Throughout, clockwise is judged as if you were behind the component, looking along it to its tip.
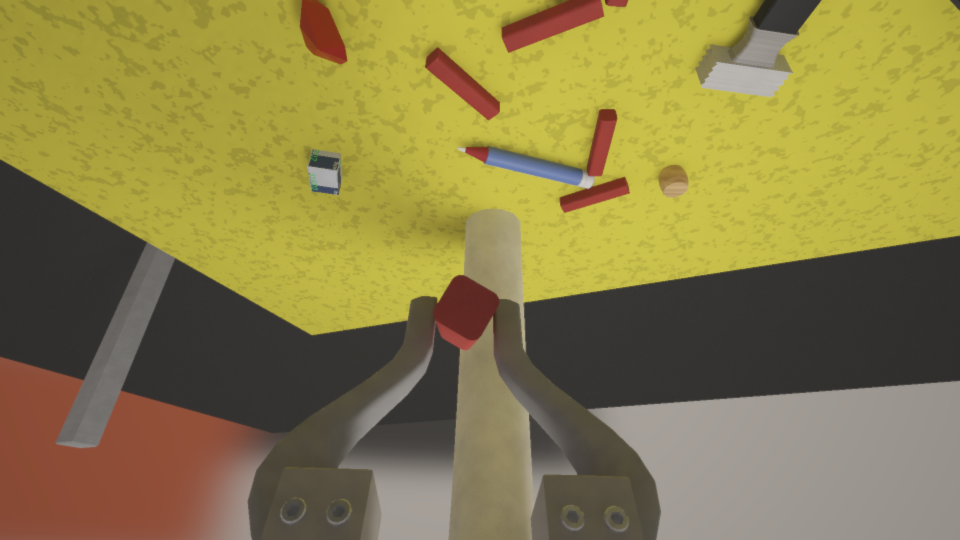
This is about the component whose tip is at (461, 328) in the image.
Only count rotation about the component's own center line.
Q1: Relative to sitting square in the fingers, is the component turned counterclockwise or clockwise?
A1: Clockwise
